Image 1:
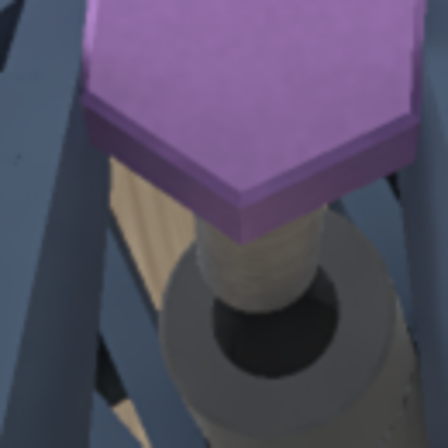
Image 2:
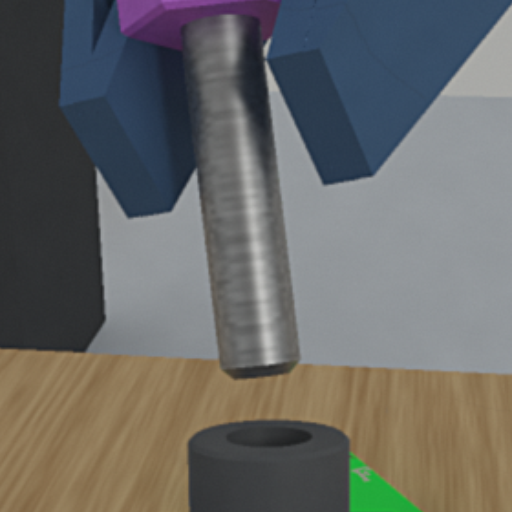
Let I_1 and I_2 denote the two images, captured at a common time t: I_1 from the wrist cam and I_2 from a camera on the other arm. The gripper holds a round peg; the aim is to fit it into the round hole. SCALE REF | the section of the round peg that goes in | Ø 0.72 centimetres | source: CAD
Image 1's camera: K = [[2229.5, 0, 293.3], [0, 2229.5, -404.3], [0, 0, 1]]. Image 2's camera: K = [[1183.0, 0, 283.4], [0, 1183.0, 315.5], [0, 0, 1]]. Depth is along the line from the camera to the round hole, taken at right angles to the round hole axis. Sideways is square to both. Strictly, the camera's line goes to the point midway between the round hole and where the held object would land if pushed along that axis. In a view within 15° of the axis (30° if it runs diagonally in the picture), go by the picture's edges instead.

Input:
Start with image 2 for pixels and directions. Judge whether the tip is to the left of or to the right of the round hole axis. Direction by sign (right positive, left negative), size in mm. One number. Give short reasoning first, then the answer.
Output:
Tip at (262, 376), round hole at (268, 436)
Gap along the axis ≈ 5.8 mm
Pushed straight in, it lands at (262, 440)
Its miss has a component of 6.0 px left
Scale that way ≈ 11.1 px/mm
Offset = 6.0 / 11.1 = 0.5 mm
Answer: -0.5
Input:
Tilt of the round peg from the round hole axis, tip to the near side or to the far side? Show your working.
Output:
If it were straight, the round peg would be seen about 79° from end-on
It's seen about 88° from end-on
Its tail end leans 88 - 79 = 9° to the far side, so its tip points to the near side
Answer: Near side
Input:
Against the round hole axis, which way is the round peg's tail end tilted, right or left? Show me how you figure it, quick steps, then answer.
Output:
Tip at (262, 376)
30 mm back along its center line: (221, 42)
If it were straight, that would be at (257, 30)
The difference has a component of 36.6 px left
At about 11.46 px/mm, that's 36.6 / 11.46 = 3.2 mm
Its tail end leans asin(3.2 / 30) = 6° that way, so its tip points right
Answer: Left
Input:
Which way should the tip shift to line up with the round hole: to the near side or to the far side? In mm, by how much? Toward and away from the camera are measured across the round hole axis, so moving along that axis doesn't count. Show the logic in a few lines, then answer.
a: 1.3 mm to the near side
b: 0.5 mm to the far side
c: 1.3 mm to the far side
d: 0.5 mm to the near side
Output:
Image 2: tip at (262, 376), round hole at (268, 436)
Image 1: tip at (258, 255), round hole at (275, 313)
Let g be the gap along the axis, d the offset away from image 2's camera, and s the offset to the right in image 2
s ≈ -0.5 mm
In image 2 it looks 5.3 mm out along the axis: 0.97 g + 0.23 d = 5.3
In image 1 it looks 3.4 mm out along the axis: 0.37 g - 0.93 d - 0.03 s = 3.4
Solving: g = 5.8 mm, d = -1.3 mm
Answer: c
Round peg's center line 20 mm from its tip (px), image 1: (257, 143)
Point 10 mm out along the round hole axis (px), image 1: (248, 252)
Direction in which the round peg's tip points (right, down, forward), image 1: [-0.01, 0.54, 0.84]
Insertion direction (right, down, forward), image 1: [0.15, 0.60, 0.78]
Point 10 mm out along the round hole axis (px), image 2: (267, 327)
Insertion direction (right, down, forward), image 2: [0.01, 0.99, 0.13]
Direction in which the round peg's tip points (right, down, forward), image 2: [0.12, 0.99, -0.01]
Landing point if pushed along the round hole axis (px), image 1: (274, 290)
